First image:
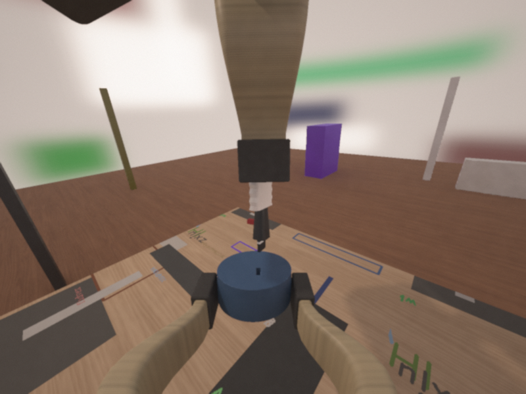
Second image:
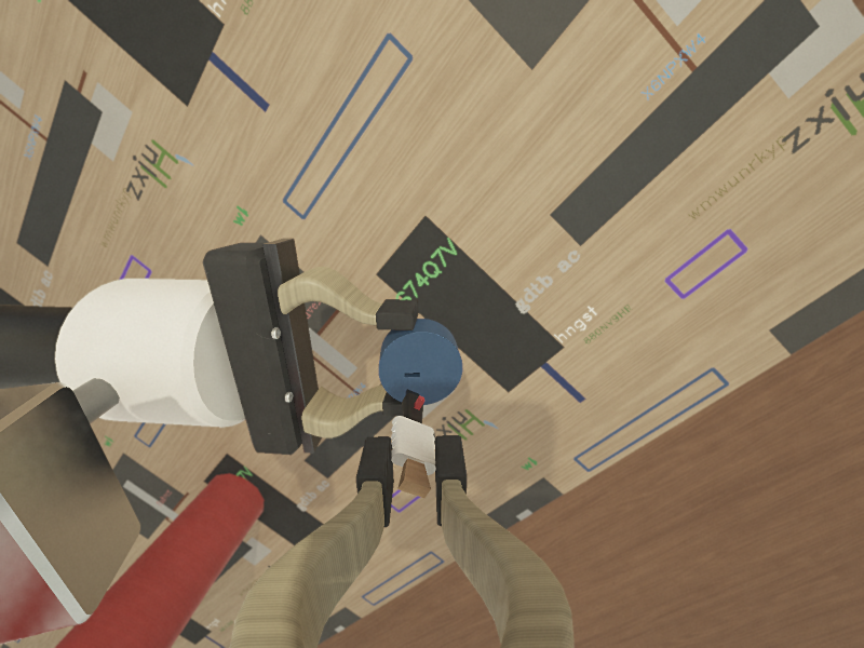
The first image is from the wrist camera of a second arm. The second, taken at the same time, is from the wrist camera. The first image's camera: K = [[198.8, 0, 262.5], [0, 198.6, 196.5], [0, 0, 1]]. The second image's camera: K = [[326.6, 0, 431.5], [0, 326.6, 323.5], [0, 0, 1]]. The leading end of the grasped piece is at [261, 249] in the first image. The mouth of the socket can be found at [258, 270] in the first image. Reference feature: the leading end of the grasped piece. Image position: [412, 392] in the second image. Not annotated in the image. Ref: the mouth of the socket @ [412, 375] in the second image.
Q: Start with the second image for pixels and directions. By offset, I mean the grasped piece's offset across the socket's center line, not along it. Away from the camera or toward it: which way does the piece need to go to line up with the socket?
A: toward

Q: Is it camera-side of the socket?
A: No.

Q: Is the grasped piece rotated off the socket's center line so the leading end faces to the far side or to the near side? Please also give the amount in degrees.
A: 0°

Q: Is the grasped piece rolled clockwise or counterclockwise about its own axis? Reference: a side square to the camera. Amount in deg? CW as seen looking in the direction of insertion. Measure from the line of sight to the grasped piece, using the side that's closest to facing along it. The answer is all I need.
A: Clockwise, 28°

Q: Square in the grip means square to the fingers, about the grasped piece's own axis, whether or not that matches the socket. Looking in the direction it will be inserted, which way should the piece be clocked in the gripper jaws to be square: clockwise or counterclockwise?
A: Counterclockwise

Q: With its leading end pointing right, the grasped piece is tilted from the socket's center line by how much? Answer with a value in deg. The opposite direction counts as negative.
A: 1

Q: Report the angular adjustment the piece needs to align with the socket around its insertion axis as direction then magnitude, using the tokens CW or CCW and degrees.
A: CCW 28

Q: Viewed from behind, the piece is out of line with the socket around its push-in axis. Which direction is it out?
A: Clockwise
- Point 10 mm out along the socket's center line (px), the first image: [258, 252]
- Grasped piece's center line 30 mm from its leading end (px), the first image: [261, 190]
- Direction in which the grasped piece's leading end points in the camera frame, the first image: [0.00, 0.98, 0.19]
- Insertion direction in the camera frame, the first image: [0.00, 0.98, 0.17]
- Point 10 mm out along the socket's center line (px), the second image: [412, 387]
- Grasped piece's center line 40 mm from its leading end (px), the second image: [414, 465]
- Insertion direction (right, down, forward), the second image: [-0.08, -0.38, 0.92]
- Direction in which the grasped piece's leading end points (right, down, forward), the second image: [-0.07, -0.38, 0.92]
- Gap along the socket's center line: 11 mm
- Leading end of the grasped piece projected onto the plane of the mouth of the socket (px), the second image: [411, 378]
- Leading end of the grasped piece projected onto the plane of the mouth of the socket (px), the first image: [261, 271]

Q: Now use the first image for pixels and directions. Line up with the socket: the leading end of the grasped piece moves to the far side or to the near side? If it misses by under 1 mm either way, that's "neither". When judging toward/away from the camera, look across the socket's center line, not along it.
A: neither
